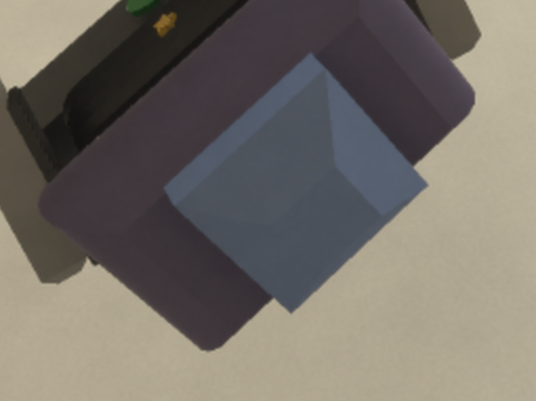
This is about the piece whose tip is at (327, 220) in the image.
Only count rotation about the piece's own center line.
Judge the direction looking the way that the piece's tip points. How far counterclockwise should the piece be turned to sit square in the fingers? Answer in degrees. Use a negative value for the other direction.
16
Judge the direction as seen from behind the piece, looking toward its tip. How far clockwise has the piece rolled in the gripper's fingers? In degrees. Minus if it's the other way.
16
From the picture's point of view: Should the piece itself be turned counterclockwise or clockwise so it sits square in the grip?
clockwise
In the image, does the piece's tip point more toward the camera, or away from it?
toward
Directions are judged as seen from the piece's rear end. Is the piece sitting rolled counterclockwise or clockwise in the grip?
clockwise
